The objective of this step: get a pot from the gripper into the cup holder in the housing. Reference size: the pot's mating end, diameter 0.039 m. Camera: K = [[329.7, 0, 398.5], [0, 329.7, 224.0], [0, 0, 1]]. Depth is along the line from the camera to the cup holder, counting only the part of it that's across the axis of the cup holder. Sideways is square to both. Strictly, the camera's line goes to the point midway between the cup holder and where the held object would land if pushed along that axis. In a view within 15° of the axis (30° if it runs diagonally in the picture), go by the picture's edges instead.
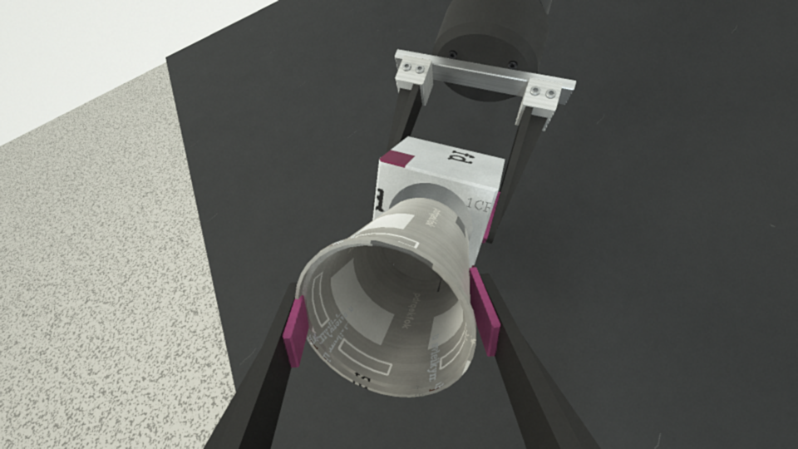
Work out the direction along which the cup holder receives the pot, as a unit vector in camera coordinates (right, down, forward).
[0.33, -0.46, 0.83]
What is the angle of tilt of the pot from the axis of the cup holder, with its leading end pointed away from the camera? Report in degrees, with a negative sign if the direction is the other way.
6
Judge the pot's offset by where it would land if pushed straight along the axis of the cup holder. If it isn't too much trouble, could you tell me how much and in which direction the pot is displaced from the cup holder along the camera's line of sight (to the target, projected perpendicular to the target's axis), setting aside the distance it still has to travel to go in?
1.7 mm toward the camera
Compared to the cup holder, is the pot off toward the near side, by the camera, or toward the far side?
Toward the near side, 1.7 mm.
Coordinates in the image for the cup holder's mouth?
x=428, y=223
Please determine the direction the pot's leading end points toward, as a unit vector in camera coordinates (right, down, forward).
[0.28, -0.38, 0.88]
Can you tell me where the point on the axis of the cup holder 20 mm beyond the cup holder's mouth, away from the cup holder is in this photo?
x=416, y=245
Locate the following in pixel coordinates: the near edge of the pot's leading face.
x=442, y=203
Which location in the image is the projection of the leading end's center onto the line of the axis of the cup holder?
x=417, y=242
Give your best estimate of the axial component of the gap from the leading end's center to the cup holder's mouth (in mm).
18.1 mm
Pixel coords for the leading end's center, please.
x=422, y=241
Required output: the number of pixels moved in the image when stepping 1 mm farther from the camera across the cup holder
1.8
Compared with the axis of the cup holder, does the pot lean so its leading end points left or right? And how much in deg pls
Left, 1°
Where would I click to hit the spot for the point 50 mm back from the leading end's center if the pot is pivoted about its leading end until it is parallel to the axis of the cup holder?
x=378, y=323
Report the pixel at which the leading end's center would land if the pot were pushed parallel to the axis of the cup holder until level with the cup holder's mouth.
x=432, y=222
